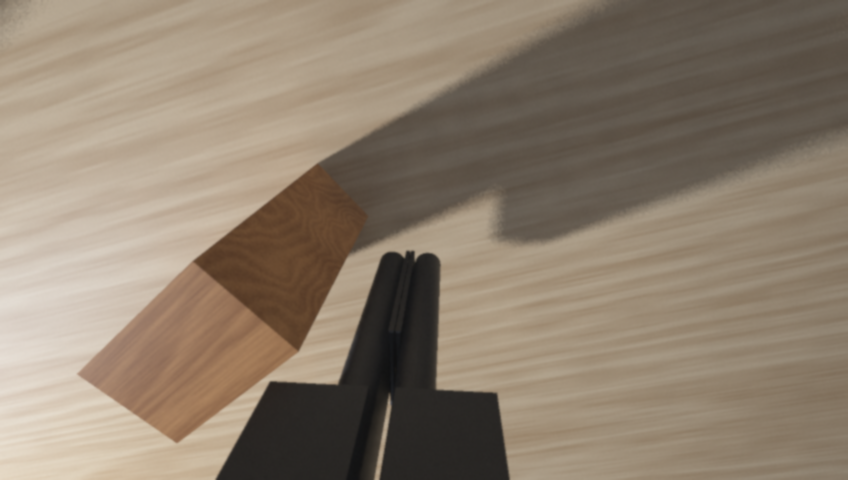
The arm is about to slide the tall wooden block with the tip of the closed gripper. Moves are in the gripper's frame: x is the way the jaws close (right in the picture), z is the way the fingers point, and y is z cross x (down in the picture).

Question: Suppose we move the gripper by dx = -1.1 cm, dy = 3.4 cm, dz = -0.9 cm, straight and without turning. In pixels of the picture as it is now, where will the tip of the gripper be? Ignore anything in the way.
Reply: [377, 379]

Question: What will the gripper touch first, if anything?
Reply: Nothing

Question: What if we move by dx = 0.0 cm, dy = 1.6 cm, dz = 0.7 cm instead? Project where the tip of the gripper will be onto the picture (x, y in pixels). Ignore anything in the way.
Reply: [410, 309]

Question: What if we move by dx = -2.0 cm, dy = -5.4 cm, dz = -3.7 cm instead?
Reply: [291, 131]

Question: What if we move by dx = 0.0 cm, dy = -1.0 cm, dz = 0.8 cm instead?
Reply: [412, 243]

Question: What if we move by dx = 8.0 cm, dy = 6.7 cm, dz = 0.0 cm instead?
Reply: [617, 440]
